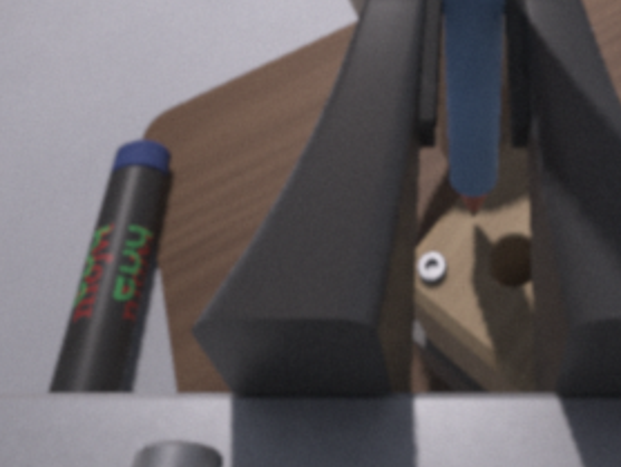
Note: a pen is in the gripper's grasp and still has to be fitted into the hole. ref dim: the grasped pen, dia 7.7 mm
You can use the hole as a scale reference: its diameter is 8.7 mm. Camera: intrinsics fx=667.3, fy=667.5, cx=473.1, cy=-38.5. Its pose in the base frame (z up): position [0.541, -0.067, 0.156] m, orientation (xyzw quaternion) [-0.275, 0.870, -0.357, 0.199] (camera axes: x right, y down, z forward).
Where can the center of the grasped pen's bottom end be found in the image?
[473, 215]

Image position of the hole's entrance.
[514, 259]

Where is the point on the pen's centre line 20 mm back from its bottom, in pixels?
[473, 149]

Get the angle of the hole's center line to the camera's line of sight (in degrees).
24

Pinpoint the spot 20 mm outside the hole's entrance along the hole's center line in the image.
[499, 200]

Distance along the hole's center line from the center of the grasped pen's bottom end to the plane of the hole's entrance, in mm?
1.5 mm

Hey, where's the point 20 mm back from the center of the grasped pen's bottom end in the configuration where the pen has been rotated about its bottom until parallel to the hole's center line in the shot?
[454, 153]

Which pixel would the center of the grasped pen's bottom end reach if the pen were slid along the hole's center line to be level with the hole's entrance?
[474, 219]

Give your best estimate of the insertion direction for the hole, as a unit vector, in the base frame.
[0.00, 0.00, -1.00]

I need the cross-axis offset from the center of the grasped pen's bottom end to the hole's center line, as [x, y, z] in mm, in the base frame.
[-9.8, 1.6, 0.0]

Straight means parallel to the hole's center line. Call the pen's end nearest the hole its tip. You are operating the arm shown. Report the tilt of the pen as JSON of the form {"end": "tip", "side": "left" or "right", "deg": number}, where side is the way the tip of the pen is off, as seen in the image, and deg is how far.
{"end": "tip", "side": "left", "deg": 9}

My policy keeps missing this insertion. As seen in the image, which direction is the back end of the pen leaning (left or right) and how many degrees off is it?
Right, 9 degrees

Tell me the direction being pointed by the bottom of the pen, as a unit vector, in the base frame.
[0.10, 0.12, -0.99]

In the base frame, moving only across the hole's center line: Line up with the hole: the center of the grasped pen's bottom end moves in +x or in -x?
-x

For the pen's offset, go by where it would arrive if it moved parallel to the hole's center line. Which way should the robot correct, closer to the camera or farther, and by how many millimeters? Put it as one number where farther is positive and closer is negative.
-8.9 mm

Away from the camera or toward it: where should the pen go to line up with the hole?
Toward it

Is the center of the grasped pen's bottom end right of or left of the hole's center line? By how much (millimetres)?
4.6 mm left

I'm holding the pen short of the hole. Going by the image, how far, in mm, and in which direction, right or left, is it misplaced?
4.6 mm, left
